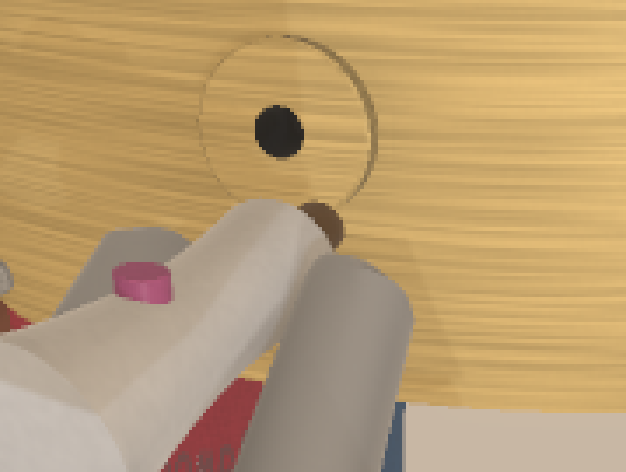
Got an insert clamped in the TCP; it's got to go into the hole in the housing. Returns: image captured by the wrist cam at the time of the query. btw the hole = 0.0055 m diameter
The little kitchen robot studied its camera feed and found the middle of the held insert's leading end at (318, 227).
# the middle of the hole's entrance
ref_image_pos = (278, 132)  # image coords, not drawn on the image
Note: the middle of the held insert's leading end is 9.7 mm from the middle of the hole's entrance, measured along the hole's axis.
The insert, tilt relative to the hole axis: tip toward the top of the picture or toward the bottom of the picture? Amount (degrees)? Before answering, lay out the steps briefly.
Tip at (318, 227)
30 mm back along its center line: (136, 368)
If it were straight, that would be at (135, 368)
The difference has a component of 0.0 px toward the top of the picture
At about 16.46 px/mm, that's 0.0 / 16.46 = 0.0 mm
Its back end leans asin(0.0 / 30) = 0° that way
Final answer: 0°
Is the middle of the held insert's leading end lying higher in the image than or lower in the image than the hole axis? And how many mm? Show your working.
Tip at (318, 227), hole at (278, 132)
Gap along the axis ≈ 9.7 mm
Pushed straight in, it lands at (352, 200)
Its miss has a component of 61.3 px toward the bottom of the picture
Scale that way ≈ 9.81 px/mm
Offset = 61.3 / 9.81 = 6.2 mm
Final answer: 6.2 mm lower
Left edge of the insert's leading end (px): (293, 224)
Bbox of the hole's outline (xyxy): [254, 105, 304, 159]
